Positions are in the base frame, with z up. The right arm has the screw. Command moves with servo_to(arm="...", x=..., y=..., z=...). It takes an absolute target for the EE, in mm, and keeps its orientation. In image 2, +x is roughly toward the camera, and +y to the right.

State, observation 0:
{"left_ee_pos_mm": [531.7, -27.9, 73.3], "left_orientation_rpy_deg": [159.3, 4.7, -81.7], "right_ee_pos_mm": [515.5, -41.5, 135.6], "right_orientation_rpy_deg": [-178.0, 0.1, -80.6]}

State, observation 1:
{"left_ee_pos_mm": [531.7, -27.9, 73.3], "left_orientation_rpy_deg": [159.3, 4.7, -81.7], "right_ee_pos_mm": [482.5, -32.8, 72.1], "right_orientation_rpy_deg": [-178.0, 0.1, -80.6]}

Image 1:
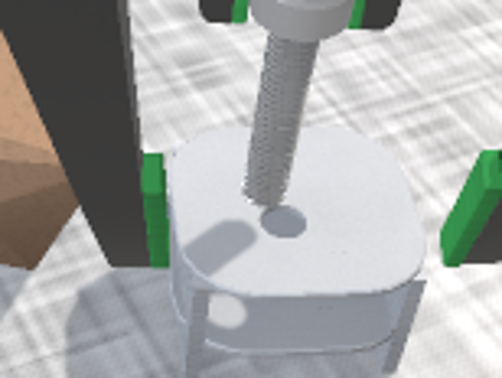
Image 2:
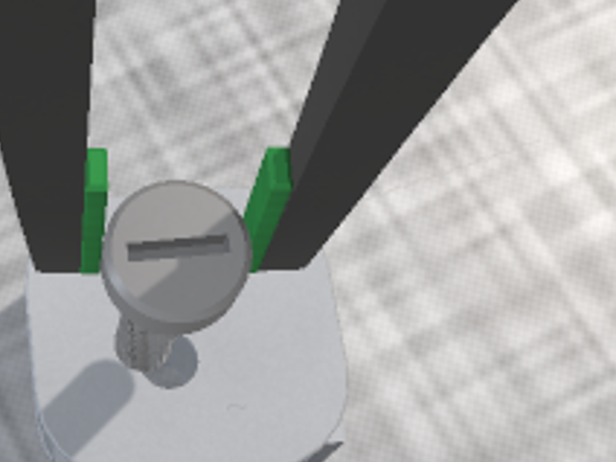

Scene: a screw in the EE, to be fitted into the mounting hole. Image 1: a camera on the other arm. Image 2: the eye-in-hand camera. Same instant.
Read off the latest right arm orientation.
[-178.0, 0.1, -80.6]
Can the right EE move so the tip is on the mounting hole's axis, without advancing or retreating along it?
servo_to(arm="right", x=482.1, y=-28.5, z=72.1)
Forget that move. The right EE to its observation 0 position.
servo_to(arm="right", x=515.5, y=-41.5, z=135.6)
